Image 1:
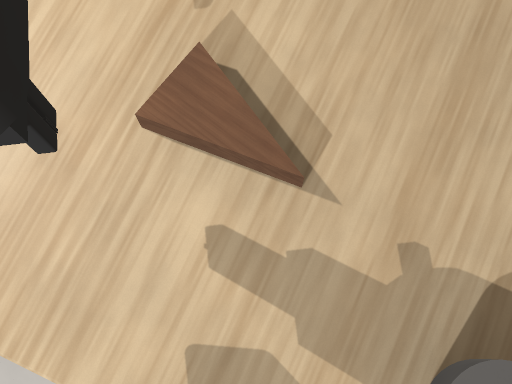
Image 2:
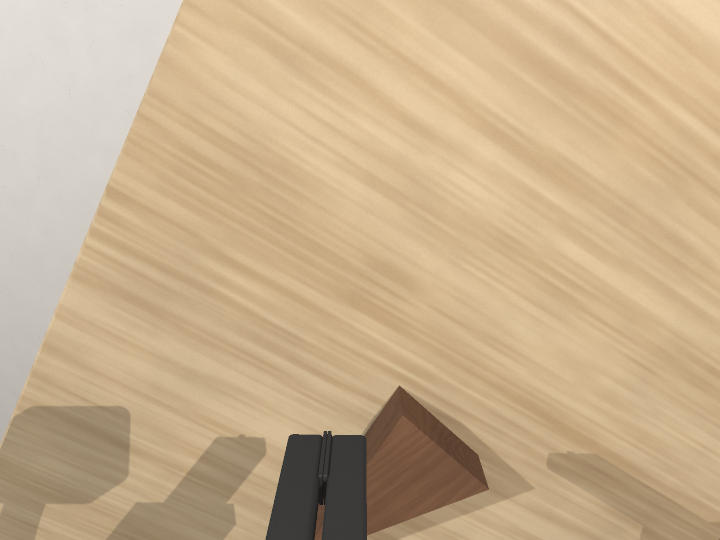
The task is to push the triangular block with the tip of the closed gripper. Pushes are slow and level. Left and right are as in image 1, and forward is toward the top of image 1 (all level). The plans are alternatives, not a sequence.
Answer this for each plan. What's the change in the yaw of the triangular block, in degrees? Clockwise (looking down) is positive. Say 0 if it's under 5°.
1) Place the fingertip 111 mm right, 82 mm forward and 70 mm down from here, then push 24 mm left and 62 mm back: 30
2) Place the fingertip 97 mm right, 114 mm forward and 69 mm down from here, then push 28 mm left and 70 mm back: -30
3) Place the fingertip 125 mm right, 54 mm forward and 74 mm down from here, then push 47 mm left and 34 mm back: 37
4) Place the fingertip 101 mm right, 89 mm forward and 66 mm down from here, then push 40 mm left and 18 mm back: -25
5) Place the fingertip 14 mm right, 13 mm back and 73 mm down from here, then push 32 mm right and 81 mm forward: 39
